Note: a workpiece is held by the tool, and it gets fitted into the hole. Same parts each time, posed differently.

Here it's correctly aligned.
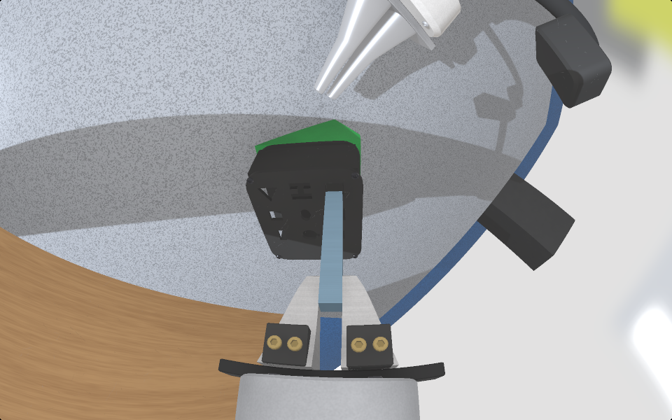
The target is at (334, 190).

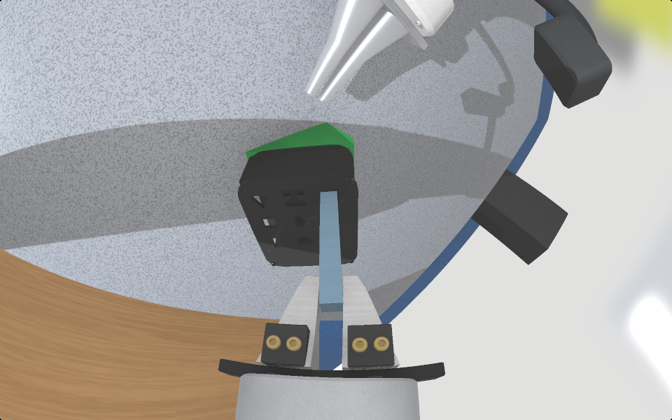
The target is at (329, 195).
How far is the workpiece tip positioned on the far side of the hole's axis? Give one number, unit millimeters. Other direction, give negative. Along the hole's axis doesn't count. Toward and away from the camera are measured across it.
0
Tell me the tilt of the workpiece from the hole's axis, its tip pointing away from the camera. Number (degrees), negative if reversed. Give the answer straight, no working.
0
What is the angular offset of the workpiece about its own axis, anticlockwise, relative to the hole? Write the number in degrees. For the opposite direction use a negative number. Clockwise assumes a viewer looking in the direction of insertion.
0
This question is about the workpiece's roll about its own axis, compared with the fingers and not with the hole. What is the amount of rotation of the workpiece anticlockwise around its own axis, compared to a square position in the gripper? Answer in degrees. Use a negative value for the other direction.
0
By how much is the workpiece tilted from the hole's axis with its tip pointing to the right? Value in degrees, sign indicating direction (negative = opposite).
0
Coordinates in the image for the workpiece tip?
(329, 197)
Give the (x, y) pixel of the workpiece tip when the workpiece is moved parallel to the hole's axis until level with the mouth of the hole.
(329, 195)

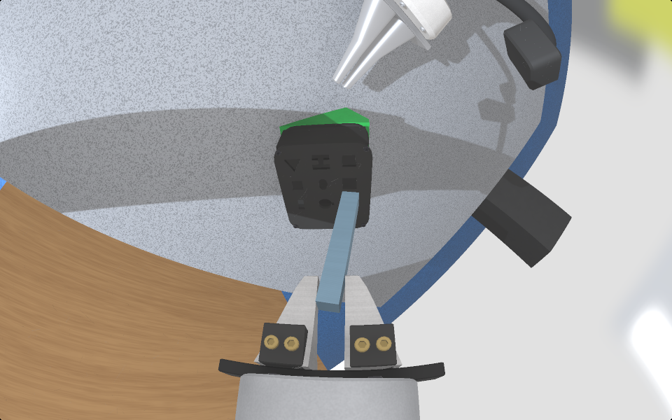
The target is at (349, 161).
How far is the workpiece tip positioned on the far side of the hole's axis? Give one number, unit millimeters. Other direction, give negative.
-5
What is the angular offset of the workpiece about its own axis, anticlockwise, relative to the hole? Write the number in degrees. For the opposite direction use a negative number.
0
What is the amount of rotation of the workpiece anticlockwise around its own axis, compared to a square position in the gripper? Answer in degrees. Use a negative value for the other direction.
0
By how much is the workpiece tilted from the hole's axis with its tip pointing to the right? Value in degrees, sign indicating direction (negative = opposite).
9
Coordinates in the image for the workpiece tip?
(350, 198)
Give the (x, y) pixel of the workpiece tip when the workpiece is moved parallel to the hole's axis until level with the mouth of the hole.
(348, 156)

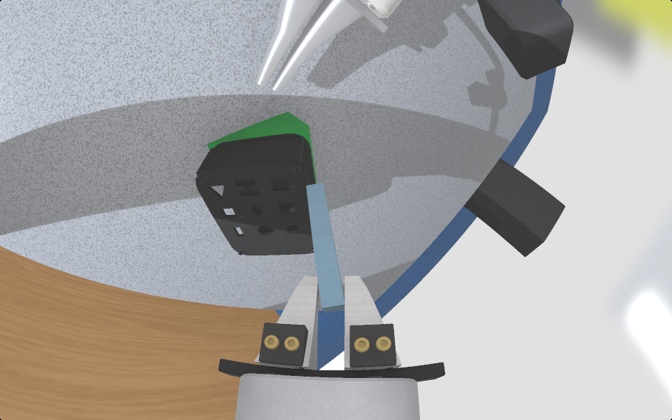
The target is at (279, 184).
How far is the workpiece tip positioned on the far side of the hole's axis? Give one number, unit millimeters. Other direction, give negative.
-6
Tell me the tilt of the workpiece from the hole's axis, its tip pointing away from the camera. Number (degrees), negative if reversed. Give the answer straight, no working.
-4
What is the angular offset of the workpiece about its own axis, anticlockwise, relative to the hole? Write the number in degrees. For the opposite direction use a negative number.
3
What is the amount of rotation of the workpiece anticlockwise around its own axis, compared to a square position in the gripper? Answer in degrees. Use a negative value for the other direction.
2
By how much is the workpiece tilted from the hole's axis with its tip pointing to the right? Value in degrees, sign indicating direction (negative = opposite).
-8
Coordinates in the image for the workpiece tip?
(316, 189)
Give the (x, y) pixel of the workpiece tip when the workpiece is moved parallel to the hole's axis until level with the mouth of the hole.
(316, 182)
